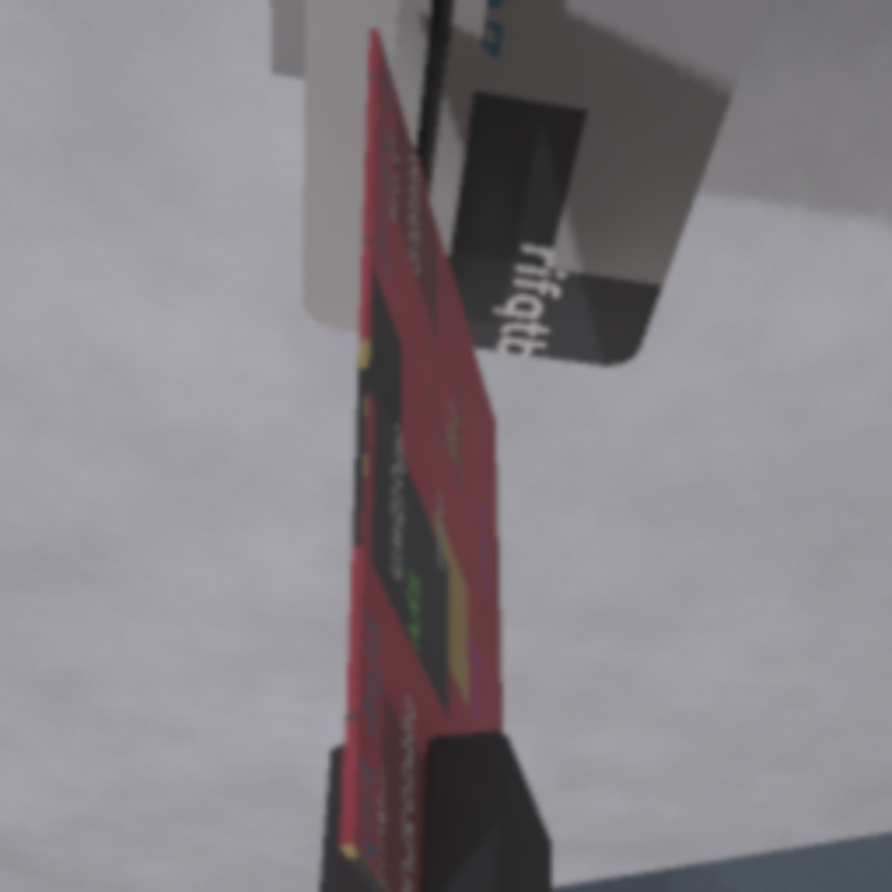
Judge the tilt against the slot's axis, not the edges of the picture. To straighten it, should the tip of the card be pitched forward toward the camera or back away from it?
The tip should be pitched forward toward the camera.

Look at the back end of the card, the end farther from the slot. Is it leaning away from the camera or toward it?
Toward it

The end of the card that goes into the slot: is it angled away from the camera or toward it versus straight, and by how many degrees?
Away from the camera, 5°

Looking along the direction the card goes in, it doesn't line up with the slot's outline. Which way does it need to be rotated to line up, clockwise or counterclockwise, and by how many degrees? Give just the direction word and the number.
clockwise 21

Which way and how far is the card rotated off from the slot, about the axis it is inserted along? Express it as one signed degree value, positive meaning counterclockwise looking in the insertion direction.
+21°

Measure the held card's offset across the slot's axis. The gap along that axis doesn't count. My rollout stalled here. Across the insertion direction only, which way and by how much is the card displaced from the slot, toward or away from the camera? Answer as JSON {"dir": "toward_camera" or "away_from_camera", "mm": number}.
{"dir": "away_from_camera", "mm": 5.5}

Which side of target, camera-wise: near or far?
Far.

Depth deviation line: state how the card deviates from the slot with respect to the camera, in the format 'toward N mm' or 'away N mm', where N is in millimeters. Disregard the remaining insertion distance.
away 5.5 mm

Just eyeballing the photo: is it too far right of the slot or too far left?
It's too far right.

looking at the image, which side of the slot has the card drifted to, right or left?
right

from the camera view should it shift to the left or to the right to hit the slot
to the left

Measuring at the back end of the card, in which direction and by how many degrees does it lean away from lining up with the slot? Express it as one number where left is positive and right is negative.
-2°
